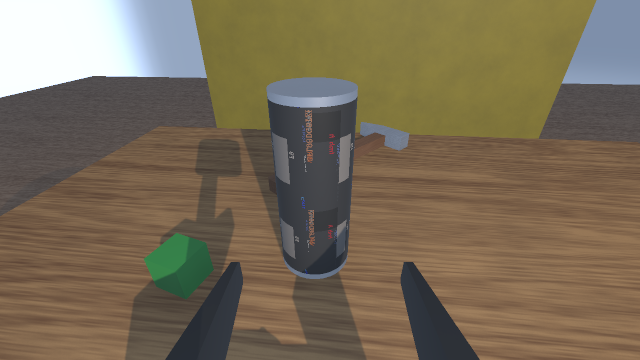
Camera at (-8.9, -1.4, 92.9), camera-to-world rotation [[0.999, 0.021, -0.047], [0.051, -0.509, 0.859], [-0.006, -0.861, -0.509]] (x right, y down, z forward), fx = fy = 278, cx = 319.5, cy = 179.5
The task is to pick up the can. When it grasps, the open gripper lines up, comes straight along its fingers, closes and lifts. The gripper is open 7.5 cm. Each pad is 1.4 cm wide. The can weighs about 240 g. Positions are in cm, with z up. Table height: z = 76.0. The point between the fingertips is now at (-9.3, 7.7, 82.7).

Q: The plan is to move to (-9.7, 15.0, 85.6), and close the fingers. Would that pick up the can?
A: Yes.
